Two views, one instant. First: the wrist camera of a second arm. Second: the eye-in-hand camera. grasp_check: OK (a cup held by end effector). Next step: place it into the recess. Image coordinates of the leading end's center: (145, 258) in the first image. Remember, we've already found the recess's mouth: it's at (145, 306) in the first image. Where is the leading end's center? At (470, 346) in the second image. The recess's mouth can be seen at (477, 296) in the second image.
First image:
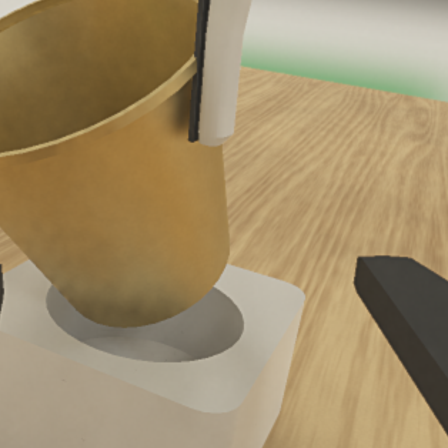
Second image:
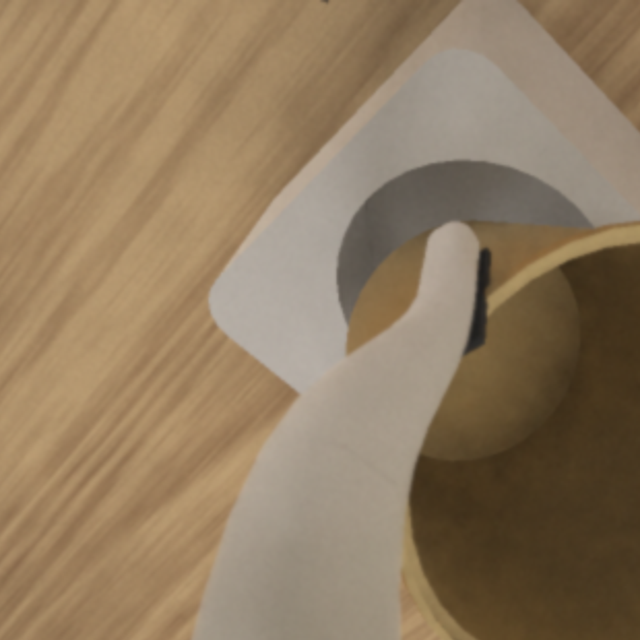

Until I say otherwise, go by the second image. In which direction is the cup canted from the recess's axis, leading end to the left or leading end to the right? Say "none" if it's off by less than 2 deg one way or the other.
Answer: Left
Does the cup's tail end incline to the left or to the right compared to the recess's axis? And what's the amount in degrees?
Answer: 24.9 deg right
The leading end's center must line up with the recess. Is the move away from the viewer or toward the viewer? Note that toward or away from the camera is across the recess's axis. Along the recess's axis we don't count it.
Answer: Toward
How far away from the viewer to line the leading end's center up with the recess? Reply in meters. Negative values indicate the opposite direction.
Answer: -0.0032
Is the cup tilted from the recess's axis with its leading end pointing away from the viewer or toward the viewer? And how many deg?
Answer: 20.8 deg away
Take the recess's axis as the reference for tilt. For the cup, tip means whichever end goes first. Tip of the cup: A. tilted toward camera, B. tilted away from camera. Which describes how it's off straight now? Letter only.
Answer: B
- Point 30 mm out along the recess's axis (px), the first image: (162, 185)
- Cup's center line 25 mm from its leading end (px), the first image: (110, 177)
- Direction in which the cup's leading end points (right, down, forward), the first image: [0.32, 0.74, 0.59]
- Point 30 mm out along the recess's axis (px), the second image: (448, 392)
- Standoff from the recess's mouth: 0.0107 m
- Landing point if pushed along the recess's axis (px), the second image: (479, 315)
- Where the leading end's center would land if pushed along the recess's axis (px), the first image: (139, 299)
